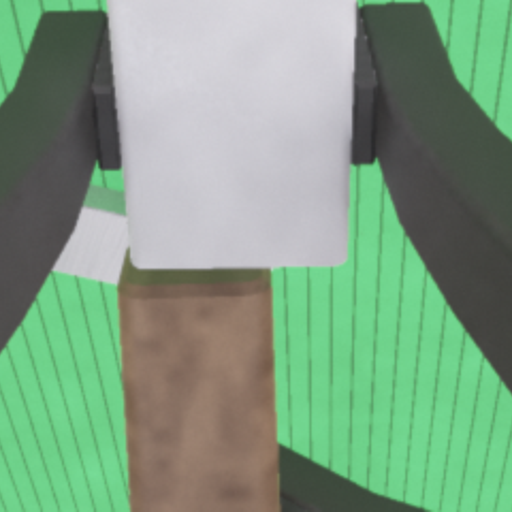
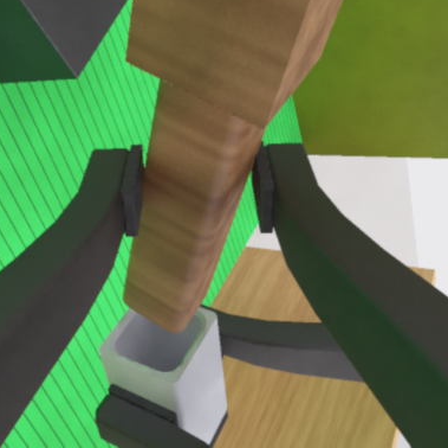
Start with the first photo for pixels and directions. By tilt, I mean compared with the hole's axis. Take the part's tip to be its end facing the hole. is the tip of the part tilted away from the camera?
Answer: yes
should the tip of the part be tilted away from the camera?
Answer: no
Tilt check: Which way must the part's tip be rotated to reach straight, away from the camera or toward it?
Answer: The tip must be rotated 19° toward the camera.
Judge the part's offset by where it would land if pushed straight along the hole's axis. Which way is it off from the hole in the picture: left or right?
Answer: Left
